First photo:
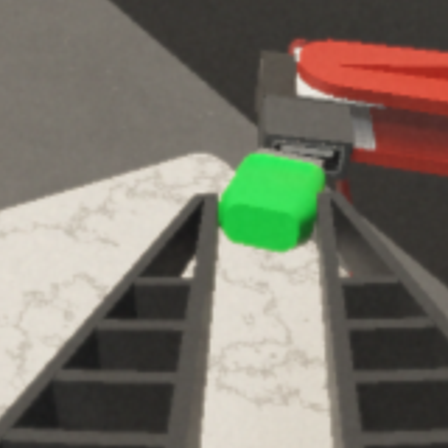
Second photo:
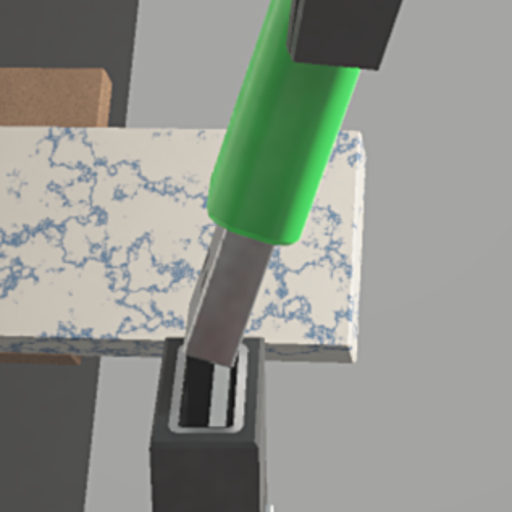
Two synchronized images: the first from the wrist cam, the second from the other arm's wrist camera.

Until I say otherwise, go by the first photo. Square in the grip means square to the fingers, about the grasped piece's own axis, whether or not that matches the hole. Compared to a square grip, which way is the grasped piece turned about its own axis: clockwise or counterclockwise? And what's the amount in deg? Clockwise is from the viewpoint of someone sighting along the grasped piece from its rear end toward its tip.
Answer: clockwise, 11°
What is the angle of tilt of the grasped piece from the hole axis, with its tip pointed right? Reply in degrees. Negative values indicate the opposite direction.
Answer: 7
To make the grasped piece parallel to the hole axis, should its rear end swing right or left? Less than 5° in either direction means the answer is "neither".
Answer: right
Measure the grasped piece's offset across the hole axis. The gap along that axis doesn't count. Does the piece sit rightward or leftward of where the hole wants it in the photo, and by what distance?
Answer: Leftward, 3.2 mm
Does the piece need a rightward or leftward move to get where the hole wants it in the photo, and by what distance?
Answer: Rightward, 3.2 mm
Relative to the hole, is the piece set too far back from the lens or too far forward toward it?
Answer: Too far forward toward the lens, 0.6 mm.
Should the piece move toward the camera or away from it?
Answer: away
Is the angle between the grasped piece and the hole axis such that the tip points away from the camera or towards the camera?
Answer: away
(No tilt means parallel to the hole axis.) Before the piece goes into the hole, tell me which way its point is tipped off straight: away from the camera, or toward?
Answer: Away
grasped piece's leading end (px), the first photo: (289, 165)
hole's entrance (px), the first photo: (306, 157)
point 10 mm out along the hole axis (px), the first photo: (309, 188)
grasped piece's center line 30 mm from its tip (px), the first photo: (269, 210)
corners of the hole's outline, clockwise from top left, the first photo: (275, 142), (341, 150), (336, 171), (271, 164)
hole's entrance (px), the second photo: (209, 386)
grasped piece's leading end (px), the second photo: (209, 336)
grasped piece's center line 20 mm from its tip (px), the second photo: (281, 129)
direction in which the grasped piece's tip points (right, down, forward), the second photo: [-0.32, 0.92, 0.21]
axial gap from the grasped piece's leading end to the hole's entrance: 3.0 mm
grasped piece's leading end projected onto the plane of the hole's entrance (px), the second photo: (210, 365)
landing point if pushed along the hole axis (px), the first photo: (288, 156)
